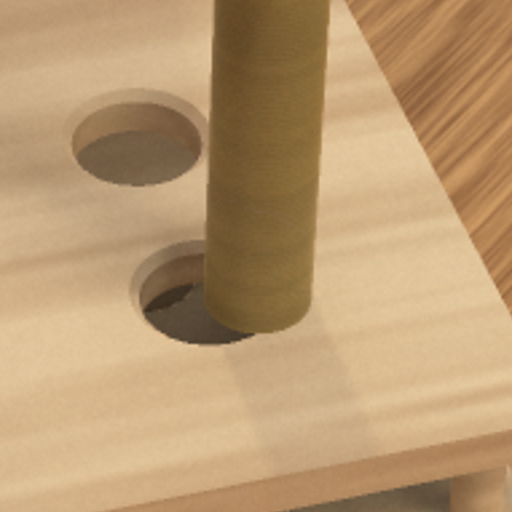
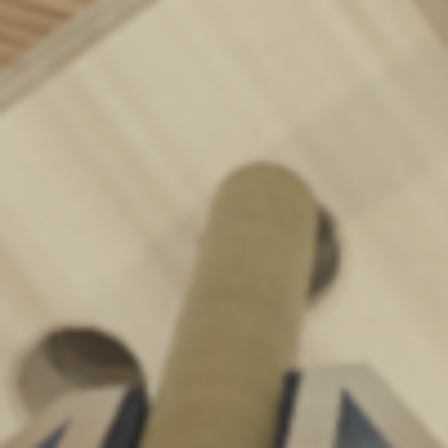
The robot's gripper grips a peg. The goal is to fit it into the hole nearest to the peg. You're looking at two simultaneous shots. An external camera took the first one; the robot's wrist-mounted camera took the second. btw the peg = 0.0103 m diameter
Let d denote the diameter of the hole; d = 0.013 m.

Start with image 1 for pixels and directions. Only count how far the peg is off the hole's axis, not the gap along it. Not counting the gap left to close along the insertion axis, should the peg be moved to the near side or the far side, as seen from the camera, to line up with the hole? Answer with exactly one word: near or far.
far

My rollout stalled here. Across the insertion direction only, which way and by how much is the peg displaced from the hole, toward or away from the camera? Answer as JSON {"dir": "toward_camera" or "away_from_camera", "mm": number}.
{"dir": "toward_camera", "mm": 0.6}

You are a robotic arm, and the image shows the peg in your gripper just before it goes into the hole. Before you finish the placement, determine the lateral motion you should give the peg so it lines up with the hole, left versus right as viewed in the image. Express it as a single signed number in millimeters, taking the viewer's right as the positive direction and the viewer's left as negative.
-4.8 mm

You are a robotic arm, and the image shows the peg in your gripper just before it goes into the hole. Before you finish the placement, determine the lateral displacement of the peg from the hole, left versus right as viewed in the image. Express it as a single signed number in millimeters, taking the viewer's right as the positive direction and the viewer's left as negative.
+4.8 mm

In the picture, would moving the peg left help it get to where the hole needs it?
Yes
